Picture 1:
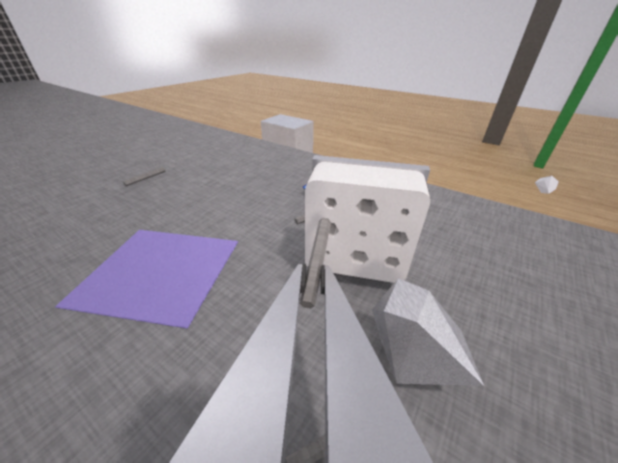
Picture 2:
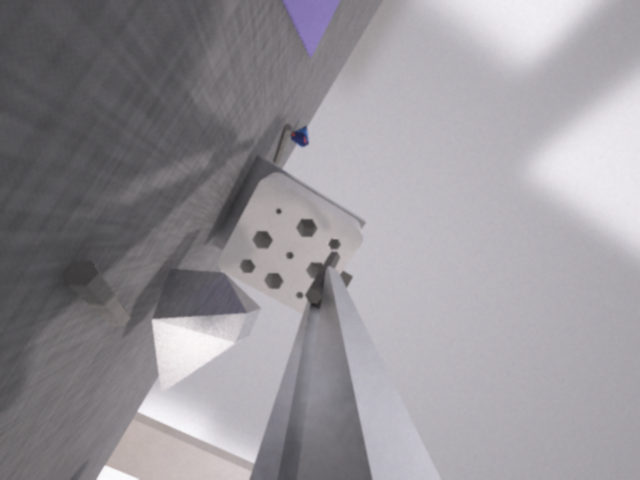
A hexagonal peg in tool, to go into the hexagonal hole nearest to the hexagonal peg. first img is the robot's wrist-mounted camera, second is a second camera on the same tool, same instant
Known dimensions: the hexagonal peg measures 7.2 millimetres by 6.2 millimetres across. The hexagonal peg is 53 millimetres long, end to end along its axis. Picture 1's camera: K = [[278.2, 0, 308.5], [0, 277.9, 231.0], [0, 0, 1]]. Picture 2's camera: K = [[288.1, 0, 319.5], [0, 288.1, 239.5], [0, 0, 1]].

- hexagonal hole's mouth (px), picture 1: [330, 203]
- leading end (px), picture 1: [325, 221]
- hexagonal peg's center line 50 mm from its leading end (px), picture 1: [308, 299]
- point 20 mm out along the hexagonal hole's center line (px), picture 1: [325, 220]
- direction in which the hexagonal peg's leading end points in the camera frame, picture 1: [0.19, -0.73, 0.66]
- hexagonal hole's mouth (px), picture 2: [334, 244]
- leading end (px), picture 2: [334, 256]
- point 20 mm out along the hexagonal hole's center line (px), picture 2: [334, 256]
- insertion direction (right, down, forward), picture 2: [0.04, -0.34, 0.94]
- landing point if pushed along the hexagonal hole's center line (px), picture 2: [334, 244]
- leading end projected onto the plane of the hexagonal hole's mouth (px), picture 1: [330, 203]
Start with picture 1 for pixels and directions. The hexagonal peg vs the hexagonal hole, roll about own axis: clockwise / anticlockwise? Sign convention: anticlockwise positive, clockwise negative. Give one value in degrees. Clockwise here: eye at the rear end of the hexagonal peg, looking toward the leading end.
0
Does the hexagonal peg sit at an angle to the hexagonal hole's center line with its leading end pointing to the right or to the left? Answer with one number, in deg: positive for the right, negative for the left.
-3
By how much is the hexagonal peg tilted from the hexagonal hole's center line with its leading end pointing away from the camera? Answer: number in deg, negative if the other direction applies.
-10
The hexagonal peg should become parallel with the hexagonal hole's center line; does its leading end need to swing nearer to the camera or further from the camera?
further
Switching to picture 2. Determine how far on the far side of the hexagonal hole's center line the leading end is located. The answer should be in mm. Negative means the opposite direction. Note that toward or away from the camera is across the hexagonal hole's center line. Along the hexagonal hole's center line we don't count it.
-0.1
